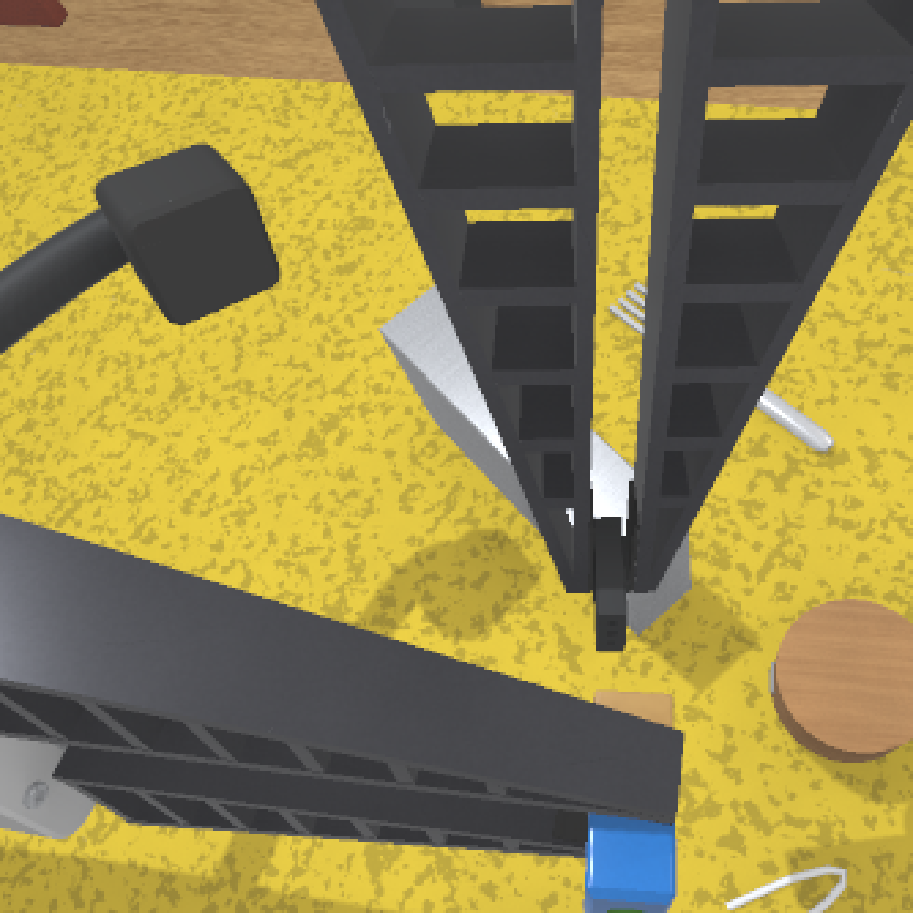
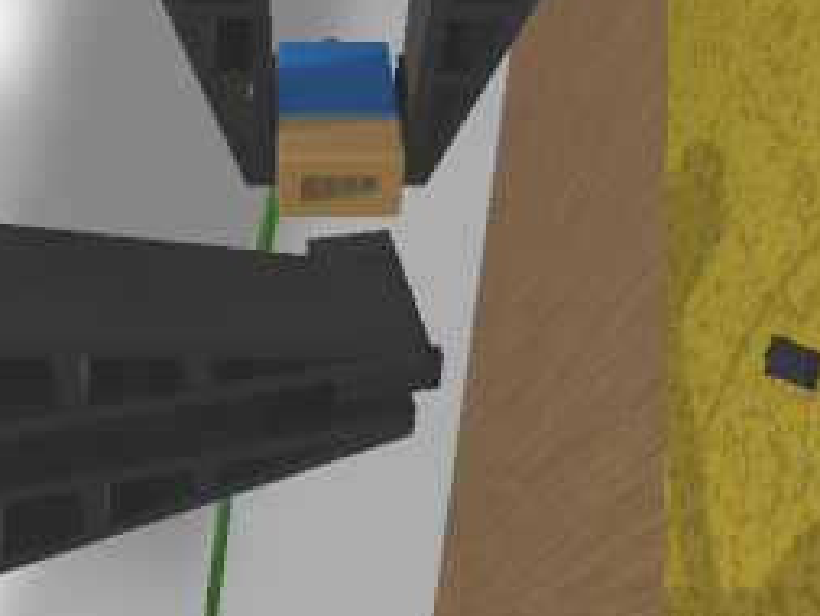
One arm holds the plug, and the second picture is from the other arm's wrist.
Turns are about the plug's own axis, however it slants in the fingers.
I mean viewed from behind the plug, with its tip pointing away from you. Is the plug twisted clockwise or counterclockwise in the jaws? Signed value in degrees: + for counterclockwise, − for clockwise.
0

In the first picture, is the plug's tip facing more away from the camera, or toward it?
toward
